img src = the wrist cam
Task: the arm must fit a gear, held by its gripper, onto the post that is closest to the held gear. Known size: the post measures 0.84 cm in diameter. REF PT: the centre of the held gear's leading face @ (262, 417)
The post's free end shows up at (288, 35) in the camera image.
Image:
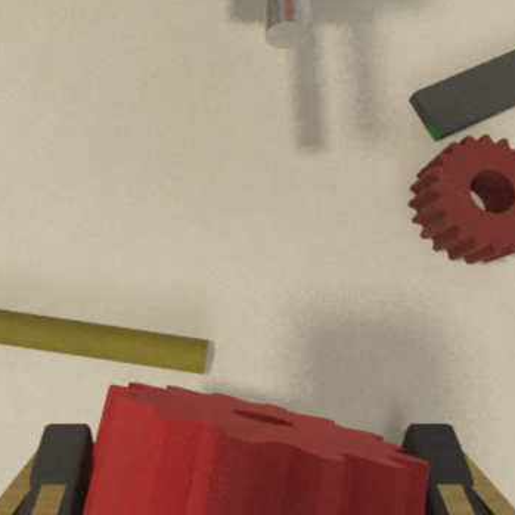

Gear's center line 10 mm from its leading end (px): (249, 497)
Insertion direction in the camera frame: [0.00, -0.94, 0.34]
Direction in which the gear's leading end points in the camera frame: [0.20, -0.93, 0.30]
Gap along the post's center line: 6.19 cm
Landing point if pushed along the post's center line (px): (253, 39)
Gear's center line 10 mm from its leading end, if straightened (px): (264, 499)
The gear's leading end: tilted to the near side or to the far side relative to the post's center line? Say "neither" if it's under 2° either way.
neither
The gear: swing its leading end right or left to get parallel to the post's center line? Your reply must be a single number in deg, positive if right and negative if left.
-12
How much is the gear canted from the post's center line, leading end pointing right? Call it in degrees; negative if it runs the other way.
12
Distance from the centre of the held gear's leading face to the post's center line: 0.62 cm
